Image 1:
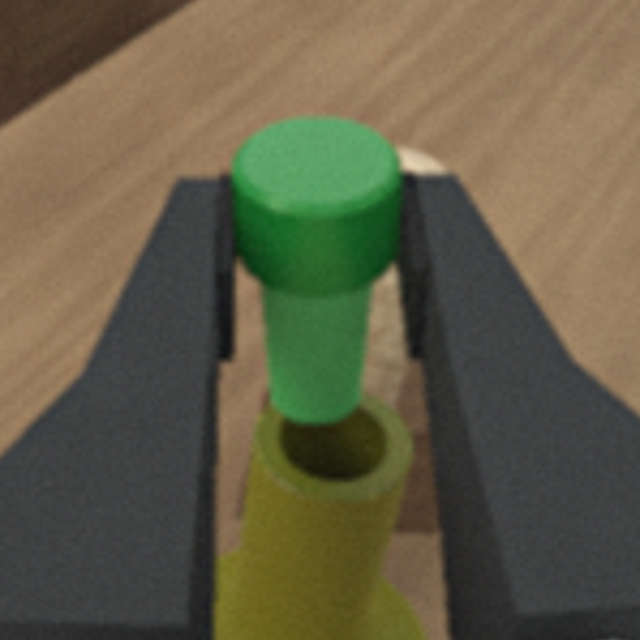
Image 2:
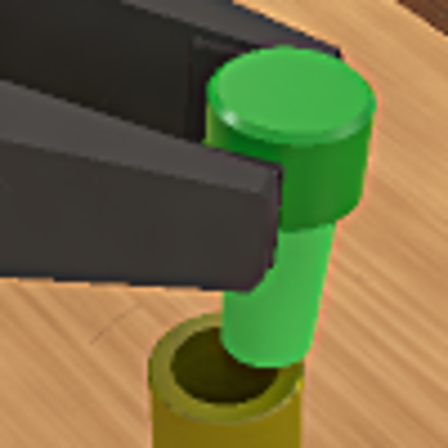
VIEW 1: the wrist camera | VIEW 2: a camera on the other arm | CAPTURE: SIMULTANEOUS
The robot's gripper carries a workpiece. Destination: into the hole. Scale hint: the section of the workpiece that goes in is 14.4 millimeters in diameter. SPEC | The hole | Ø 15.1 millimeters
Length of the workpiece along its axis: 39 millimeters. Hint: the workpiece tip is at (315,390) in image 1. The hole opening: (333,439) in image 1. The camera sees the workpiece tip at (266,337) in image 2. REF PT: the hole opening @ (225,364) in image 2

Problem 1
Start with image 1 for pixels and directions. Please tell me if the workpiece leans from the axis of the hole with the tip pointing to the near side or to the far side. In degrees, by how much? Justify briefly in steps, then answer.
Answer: If it were straight, the workpiece would be seen about 43° from end-on
It's seen about 45° from end-on
Its back end leans 45 - 43 = 2° to the far side, so its tip points to the near side
Final answer: near side, 2°

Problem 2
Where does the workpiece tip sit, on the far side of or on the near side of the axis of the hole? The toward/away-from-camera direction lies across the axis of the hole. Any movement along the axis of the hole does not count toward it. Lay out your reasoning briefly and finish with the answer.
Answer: Image 1: tip at (315,390), hole at (333,439)
Image 2: tip at (266,337), hole at (225,364)
Let g be the gap along the axis, d the offset away from image 1's camera, and s the offset to the right in image 1
s ≈ -3.6 mm
In image 1 it looks 6.2 mm out along the axis: 0.66 g + 0.75 d + 0.01 s = 6.2
In image 2 it looks 3.6 mm out along the axis: 0.69 g - 0.35 d - 0.63 s = 3.6
Solving: g = 4.3 mm, d = 4.6 mm
Final answer: far side

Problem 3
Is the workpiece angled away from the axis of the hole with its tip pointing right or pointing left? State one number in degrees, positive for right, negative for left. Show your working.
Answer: Tip at (315,390)
30 mm back along its center line: (316,217)
If it were straight, that would be at (343,225)
The difference has a component of 27.2 px left
At about 8.24 px/mm, that's 27.2 / 8.24 = 3.3 mm
Its back end leans asin(3.3 / 30) = 6° that way, so its tip points right
Final answer: 6

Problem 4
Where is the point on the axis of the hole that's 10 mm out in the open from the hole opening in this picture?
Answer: (343,390)

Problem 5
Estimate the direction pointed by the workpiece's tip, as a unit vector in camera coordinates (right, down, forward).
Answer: [0.01, 0.88, 0.47]

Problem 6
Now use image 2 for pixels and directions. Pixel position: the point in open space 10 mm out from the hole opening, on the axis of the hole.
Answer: (224,312)

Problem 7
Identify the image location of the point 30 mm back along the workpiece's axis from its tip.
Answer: (286,151)

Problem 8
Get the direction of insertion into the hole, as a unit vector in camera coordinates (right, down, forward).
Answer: [0.03, 0.62, 0.78]

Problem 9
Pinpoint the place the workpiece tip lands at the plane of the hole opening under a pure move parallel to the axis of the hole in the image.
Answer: (266,359)

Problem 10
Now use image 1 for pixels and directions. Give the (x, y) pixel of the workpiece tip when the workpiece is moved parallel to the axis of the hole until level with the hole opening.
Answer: (312,411)

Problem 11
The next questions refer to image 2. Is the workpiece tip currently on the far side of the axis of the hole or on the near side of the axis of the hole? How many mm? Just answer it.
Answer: far side, 1.0 mm

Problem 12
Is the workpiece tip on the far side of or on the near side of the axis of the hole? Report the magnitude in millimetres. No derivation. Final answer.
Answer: far side, 1.0 mm
